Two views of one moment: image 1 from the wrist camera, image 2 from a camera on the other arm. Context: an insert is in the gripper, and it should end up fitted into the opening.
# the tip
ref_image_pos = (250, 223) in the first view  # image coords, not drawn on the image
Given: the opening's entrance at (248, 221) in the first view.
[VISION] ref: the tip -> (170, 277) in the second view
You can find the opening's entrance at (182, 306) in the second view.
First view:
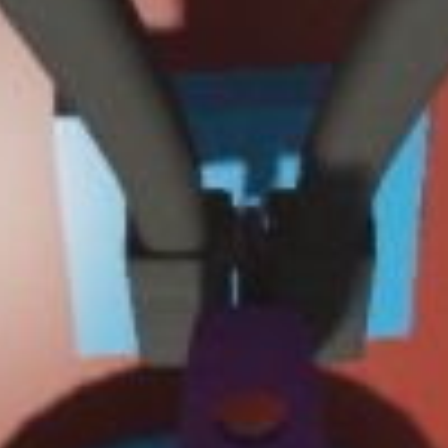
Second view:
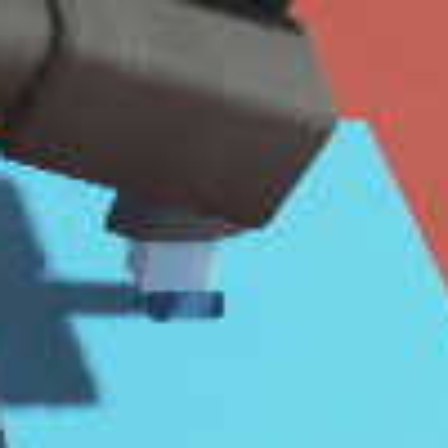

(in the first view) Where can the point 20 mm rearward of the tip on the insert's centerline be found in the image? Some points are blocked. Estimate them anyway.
(250, 311)
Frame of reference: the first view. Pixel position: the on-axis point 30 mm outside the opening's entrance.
(276, 353)
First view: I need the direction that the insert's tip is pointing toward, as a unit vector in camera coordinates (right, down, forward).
[0.01, -0.66, 0.75]
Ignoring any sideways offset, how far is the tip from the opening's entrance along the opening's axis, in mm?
2.7 mm
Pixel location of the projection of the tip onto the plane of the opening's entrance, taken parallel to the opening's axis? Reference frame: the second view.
(166, 308)
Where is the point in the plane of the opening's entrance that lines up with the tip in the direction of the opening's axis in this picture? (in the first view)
(247, 212)
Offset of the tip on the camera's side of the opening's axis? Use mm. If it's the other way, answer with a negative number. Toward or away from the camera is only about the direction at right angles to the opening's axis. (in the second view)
+0.4
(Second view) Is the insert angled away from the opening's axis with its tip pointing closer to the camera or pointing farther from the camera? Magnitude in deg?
5° farther
